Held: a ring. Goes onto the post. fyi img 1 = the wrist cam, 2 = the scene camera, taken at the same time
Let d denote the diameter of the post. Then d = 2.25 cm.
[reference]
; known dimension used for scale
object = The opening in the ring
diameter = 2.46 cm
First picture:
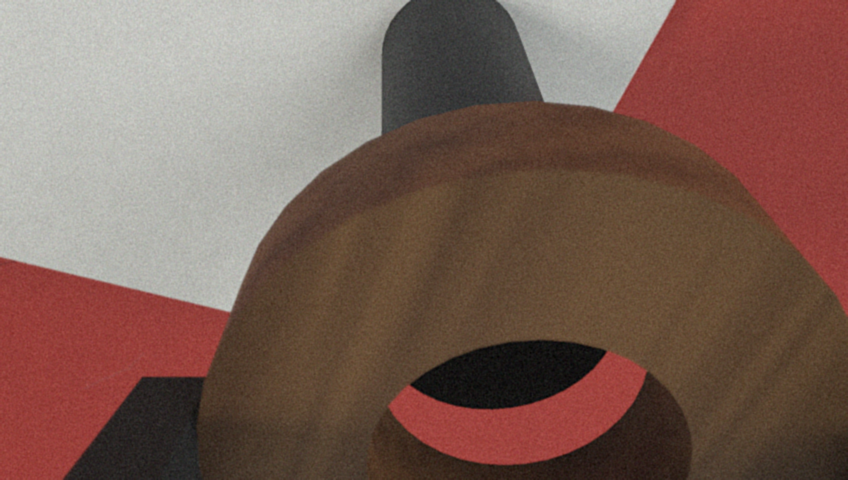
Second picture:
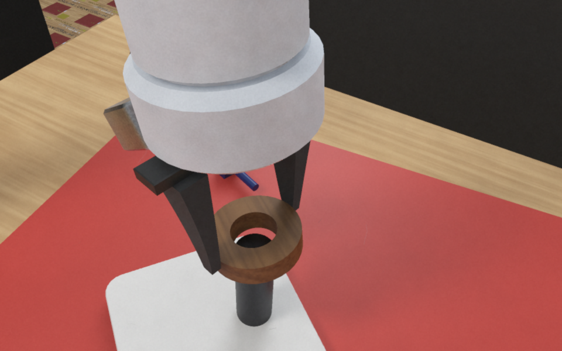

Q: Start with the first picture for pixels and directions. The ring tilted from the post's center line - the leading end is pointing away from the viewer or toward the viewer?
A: Away

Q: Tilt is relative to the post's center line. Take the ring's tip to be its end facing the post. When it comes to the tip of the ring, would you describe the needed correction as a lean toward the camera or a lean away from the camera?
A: Toward

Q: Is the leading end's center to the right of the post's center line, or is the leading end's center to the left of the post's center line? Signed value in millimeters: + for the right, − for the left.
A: +0.5

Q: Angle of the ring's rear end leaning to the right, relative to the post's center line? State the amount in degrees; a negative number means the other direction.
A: -1

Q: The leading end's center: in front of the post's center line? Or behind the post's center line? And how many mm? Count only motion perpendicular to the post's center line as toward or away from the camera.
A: 0.6 mm behind
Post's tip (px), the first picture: (499, 329)
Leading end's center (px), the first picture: (511, 365)
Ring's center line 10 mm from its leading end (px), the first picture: (524, 445)
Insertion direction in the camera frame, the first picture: [-0.04, -0.59, 0.81]
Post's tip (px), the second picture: (254, 250)
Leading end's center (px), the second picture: (256, 245)
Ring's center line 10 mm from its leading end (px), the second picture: (254, 232)
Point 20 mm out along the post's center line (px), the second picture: (254, 226)
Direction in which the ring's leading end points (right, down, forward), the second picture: [0.07, 0.74, 0.67]
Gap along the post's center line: 4.3 mm
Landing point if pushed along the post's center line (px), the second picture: (256, 249)
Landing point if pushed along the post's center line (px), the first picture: (505, 332)

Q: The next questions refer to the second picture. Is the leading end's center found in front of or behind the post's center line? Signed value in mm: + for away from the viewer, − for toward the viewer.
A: +0.1

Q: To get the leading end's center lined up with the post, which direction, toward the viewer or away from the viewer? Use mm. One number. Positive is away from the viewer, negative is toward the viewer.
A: -0.1
